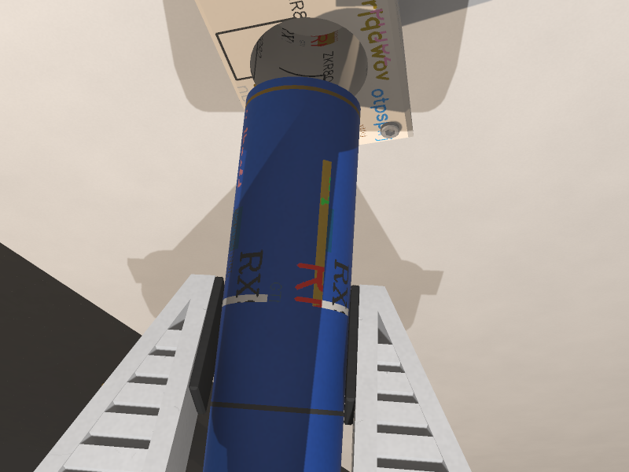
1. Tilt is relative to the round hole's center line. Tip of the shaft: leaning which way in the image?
Right
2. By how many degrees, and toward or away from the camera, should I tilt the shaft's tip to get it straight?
18 degrees, away from the camera.
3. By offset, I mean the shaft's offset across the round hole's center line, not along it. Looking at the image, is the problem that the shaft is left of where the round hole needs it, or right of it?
It's left of it.
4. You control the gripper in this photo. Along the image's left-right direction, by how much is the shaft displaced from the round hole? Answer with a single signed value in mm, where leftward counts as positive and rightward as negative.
+1 mm
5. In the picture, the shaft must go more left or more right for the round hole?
More right
